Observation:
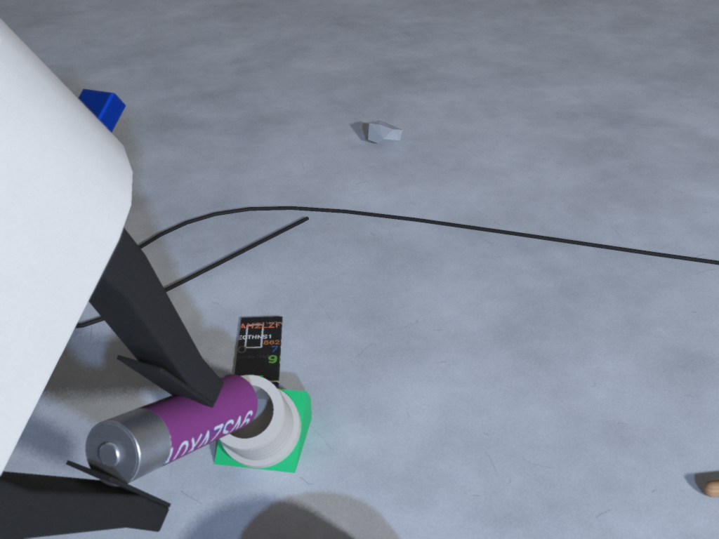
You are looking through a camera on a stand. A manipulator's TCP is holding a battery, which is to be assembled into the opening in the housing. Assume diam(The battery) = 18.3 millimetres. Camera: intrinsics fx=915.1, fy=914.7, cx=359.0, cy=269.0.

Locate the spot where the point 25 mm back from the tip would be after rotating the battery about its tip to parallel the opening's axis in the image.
[216, 380]

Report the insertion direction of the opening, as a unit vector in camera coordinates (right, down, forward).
[0.10, 0.38, 0.92]

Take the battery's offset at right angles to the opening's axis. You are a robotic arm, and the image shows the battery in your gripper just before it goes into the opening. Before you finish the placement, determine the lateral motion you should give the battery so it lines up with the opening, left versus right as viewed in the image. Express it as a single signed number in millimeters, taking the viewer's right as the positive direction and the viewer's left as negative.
+1 mm

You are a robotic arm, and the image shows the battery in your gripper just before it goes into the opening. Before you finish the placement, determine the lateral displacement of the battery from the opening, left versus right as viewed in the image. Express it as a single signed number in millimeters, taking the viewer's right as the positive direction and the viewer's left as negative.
-1 mm

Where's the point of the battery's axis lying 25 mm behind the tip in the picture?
[193, 418]

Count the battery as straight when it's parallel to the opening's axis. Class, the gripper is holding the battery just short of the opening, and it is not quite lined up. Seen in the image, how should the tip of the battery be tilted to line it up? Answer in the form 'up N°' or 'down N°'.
down 26°

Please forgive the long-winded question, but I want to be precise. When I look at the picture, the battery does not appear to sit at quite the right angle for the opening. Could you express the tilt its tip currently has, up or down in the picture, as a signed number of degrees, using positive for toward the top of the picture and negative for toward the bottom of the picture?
+26°

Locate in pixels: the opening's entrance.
[246, 411]

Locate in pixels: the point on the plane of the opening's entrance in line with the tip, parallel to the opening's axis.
[243, 410]

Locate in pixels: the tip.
[234, 400]

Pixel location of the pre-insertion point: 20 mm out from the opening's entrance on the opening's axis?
[233, 396]

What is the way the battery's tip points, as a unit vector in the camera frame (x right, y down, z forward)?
[0.39, -0.09, 0.92]

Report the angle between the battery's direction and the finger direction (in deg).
31

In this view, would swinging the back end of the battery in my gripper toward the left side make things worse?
Yes

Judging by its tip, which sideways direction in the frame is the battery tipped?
Right

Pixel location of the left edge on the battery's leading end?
[211, 399]

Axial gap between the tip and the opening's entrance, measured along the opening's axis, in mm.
14 mm
